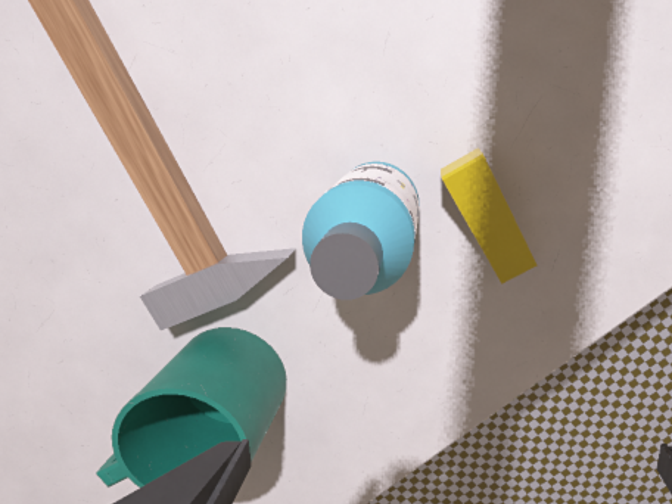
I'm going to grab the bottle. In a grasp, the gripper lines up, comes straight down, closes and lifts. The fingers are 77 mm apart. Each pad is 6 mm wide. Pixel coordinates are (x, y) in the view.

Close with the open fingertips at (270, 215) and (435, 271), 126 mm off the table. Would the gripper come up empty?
No.
